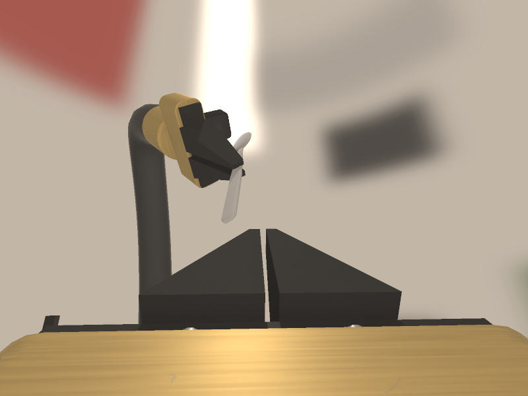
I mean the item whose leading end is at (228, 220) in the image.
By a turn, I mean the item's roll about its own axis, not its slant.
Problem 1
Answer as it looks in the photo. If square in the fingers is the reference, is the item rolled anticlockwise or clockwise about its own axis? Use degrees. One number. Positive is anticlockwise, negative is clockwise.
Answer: 31.1
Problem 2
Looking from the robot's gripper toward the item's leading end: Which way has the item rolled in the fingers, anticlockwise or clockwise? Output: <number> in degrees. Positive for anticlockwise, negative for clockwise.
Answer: -31.1
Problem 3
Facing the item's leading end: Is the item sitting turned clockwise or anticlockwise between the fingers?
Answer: Anticlockwise
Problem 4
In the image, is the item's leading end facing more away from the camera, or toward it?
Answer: Toward
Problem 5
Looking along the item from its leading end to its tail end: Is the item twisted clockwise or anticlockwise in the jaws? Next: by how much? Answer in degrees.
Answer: 31.1° anticlockwise
